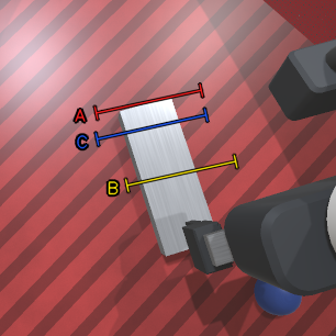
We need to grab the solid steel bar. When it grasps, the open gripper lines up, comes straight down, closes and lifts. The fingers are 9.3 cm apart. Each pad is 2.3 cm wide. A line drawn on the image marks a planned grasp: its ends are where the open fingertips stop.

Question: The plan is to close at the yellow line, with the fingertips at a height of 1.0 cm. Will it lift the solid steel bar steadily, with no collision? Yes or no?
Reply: Yes
